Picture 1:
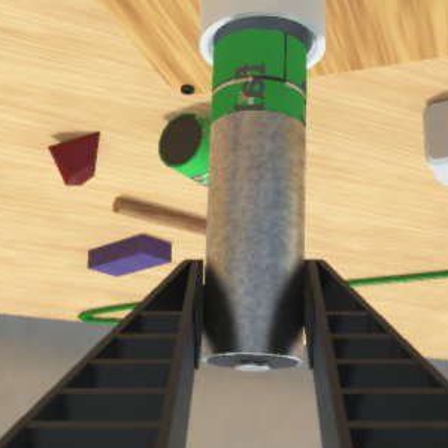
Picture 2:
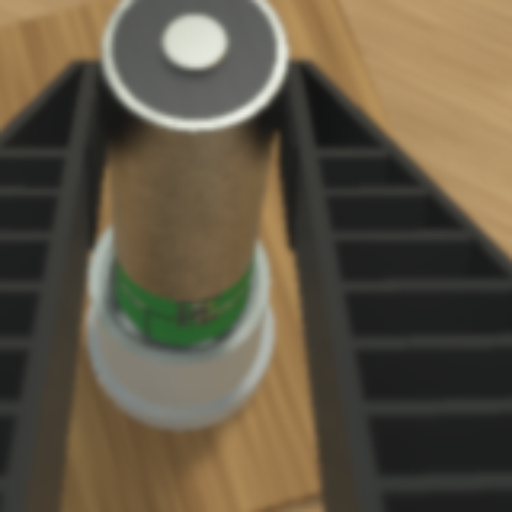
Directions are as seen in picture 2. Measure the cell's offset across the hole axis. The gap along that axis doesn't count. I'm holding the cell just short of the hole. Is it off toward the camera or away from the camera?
It's off toward the camera.

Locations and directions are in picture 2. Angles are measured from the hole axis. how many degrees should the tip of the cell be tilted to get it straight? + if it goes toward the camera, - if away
-2°

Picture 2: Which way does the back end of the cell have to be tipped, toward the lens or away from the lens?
Toward the lens

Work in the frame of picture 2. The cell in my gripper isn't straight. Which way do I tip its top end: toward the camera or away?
Toward the camera.

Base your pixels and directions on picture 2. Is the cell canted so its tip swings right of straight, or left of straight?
Left

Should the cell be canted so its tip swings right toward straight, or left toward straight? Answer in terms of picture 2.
Right

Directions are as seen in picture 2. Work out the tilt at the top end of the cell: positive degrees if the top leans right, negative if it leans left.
+2°
